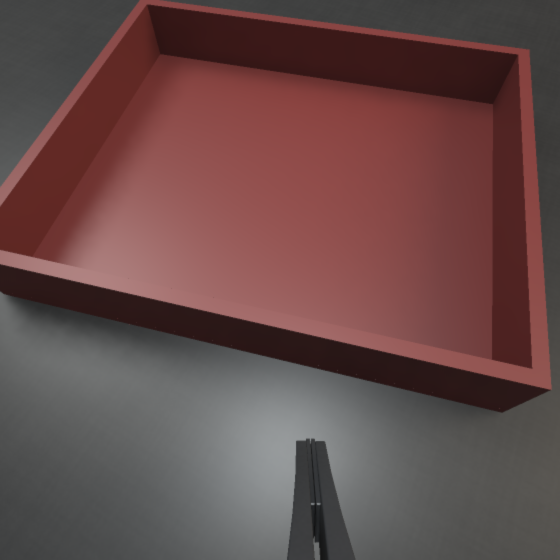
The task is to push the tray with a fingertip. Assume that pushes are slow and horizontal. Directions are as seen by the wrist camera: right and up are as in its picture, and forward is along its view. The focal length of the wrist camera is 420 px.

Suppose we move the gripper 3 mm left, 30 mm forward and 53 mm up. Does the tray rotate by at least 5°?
No
